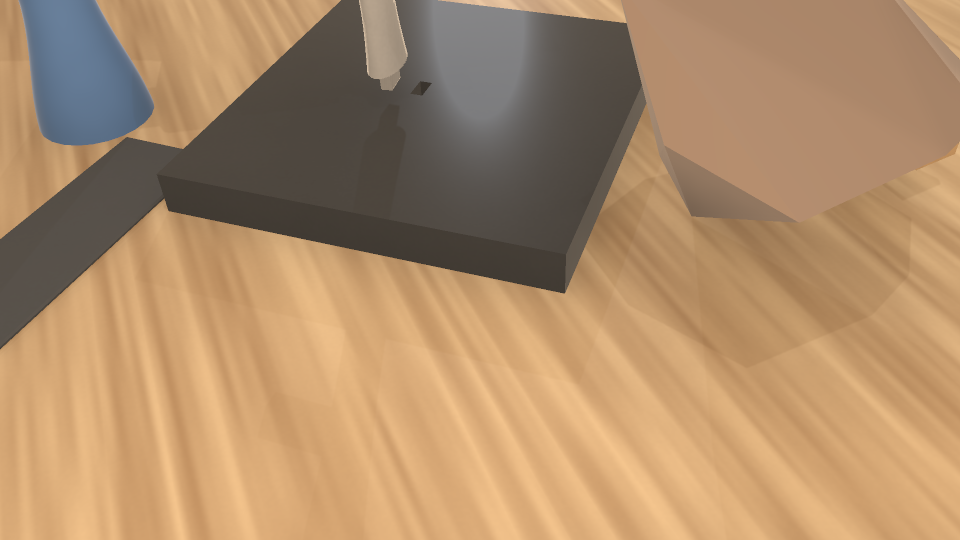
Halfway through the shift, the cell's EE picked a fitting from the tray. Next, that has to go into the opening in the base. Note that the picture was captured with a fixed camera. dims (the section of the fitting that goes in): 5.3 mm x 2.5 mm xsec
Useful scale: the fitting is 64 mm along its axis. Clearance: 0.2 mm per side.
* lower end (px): x=391, y=83
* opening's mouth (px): x=421, y=88
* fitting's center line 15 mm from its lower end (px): x=380, y=20
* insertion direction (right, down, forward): [0.04, 0.76, 0.65]
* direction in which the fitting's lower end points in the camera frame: [0.08, 0.73, 0.68]
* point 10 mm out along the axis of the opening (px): x=417, y=46
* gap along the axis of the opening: 2.8 mm
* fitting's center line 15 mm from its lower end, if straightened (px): x=383, y=18
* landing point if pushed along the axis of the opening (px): x=392, y=95
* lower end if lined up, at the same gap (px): x=420, y=76
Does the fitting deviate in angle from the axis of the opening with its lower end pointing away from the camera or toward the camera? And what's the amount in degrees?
away, 1.6 degrees
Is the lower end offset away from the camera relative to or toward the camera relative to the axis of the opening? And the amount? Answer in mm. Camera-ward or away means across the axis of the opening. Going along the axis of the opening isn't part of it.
toward, 1.9 mm
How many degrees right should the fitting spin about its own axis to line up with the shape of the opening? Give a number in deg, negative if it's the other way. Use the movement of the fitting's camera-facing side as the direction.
-3.4
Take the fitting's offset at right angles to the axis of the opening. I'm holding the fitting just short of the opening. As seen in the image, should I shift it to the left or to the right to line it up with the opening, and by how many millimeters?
To the right, 6.4 mm
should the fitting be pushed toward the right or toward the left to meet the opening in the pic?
toward the right
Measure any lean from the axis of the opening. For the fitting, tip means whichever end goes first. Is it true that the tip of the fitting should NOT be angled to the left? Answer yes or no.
no
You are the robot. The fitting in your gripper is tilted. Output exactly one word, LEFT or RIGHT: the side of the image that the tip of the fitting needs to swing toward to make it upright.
LEFT
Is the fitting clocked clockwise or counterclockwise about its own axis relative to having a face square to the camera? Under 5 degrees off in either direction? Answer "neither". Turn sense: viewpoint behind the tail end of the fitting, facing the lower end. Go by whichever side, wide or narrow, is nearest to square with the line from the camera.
clockwise
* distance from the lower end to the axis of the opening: 6.7 mm
